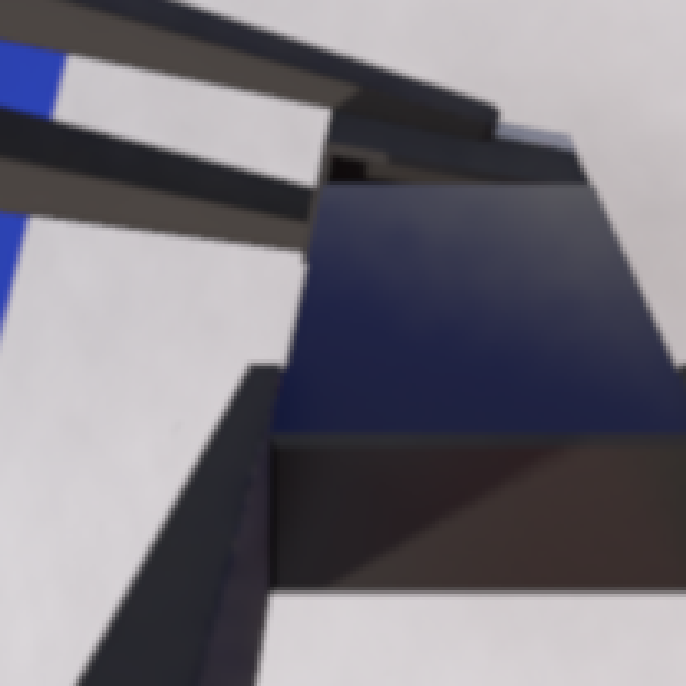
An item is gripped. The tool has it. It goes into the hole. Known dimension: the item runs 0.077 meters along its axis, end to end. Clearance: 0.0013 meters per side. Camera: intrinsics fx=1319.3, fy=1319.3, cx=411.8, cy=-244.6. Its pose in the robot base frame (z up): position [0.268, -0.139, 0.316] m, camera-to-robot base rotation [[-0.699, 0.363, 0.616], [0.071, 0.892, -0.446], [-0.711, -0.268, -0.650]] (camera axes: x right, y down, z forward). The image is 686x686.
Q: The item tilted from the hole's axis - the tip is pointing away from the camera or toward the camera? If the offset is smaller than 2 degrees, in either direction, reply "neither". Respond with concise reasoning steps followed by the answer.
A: Tip at (458, 231)
50 mm back along its center line: (474, 385)
If it were straight, that would be at (474, 385)
The difference has a component of 0.0 px toward the camera
At about 9.0 px/mm, that's 0.0 / 9.0 = 0.0 mm
Its rear end leans asin(0.0 / 50) = 0° that way
=> neither

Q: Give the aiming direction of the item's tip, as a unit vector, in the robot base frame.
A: [0.62, -0.43, -0.65]

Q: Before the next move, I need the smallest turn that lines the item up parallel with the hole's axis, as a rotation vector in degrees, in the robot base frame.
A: [0, 0, 0]

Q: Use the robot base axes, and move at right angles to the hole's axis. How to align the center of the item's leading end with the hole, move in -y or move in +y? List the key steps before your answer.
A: Move right ≈ -1.6 mm, along [-0.73, -0.01, -0.68]
Move away from the camera ≈ 7.2 mm, along [0.29, 0.90, -0.32]
y: -1.6 × -0.01 + 7.2 × 0.9 = 6.5 mm
=> +y

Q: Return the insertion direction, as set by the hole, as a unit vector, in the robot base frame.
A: [0.62, -0.43, -0.65]

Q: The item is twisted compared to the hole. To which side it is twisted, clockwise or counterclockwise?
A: Counterclockwise

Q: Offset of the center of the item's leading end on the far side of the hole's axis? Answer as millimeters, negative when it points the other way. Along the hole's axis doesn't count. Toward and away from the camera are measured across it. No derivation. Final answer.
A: -7.2

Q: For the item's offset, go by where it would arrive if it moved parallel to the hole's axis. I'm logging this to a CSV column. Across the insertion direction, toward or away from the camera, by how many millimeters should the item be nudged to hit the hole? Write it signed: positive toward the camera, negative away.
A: -7.2
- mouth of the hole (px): (447, 227)
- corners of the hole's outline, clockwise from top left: (330, 153), (583, 199), (565, 301), (312, 255)
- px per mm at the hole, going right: 6.0
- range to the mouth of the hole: 23.5 cm
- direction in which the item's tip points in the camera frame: [0.00, 0.02, 1.00]
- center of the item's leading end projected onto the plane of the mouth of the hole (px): (453, 183)
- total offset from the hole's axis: 7.4 mm
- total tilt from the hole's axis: 0 degrees
